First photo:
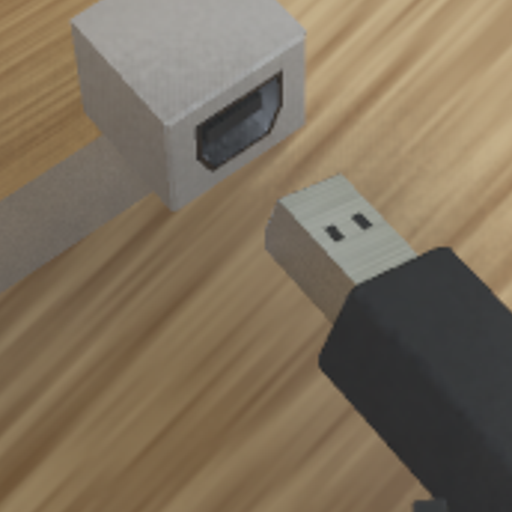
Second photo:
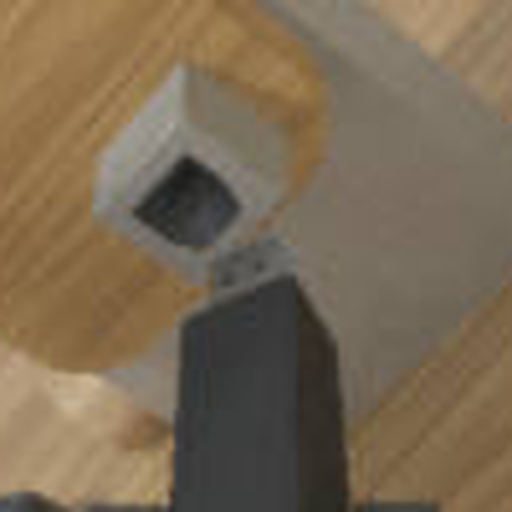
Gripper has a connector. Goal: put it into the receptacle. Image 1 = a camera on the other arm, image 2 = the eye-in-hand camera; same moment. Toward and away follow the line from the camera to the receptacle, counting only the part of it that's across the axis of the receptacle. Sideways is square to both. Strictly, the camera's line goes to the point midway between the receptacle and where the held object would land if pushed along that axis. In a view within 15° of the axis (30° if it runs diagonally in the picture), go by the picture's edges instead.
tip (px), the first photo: (296, 211)
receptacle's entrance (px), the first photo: (240, 125)
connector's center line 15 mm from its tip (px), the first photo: (402, 326)
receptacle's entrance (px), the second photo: (190, 206)
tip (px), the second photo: (259, 271)
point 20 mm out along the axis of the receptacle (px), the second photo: (183, 308)
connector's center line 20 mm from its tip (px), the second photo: (260, 381)
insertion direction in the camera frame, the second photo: [-0.01, -0.58, 0.81]
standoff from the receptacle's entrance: 6.3 mm
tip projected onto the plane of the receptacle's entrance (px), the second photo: (259, 241)
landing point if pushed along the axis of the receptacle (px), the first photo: (254, 166)
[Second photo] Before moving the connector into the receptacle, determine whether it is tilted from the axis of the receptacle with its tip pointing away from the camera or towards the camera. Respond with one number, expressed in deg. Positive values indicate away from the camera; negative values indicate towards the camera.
0
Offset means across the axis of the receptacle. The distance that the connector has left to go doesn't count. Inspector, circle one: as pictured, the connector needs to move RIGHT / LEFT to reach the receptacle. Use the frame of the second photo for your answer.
Left
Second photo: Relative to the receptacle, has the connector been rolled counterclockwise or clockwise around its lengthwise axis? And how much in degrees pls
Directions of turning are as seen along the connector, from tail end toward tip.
22° clockwise
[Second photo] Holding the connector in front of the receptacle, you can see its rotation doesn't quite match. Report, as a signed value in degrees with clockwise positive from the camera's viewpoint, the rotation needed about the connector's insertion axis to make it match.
-22 degrees
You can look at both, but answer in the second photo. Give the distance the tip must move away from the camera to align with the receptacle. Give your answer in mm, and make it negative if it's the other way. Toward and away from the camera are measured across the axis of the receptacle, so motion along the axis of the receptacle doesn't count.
-4.0
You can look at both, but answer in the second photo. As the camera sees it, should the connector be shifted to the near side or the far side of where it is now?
the near side
